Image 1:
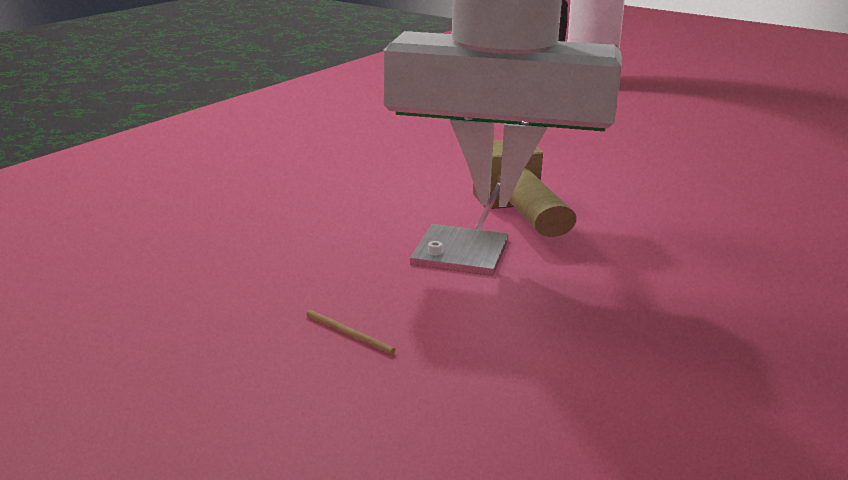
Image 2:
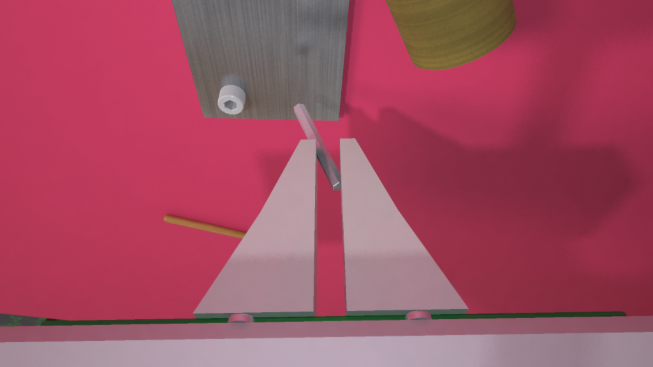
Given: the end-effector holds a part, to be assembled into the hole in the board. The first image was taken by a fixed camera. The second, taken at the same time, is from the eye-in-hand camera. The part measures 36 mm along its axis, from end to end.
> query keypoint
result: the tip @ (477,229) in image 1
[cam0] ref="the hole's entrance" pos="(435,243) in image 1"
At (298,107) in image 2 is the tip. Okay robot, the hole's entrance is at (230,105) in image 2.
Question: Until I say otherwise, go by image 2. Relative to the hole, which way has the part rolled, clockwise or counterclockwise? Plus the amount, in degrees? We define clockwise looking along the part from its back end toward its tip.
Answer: Unclear from this view: somewhere between 8° clockwise and 20° counterclockwise. A closer look or another angle would help.

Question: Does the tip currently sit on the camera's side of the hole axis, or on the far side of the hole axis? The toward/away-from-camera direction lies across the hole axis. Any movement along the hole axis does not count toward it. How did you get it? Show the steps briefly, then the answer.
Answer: Image 2: tip at (298,107), hole at (230,105)
Image 1: tip at (477,229), hole at (435,243)
Let g be the gap along the axis, d the offset away from image 2's camera, and s the offset to the right in image 2
s ≈ 23.9 mm
In image 2 it looks -4.7 mm out along the axis: 0.69 g + 0.72 d - 0.08 s = -4.7
In image 1 it looks 10.5 mm out along the axis: 0.91 g - 0.39 d - 0.17 s = 10.5
Solving: g = 10.2 mm, d = -13.6 mm
Final answer: camera's side

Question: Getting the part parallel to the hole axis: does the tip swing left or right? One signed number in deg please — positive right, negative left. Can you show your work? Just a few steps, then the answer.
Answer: Tip at (298,107)
30 mm back along its center line: (331,172)
If it were straight, that would be at (295,176)
The difference has a component of 35.6 px right
At about 3.28 px/mm, that's 35.6 / 3.28 = 10.9 mm
Its back end leans asin(10.9 / 30) = 21° that way, so its tip points left
Final answer: +21
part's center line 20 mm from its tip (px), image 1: (490,204)
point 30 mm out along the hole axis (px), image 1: (436,201)
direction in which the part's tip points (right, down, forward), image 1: [-0.37, 0.79, 0.48]
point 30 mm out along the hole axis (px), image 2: (218,167)
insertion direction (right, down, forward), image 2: [-0.01, -0.80, 0.60]
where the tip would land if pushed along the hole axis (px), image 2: (299,88)
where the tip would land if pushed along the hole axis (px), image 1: (476,243)
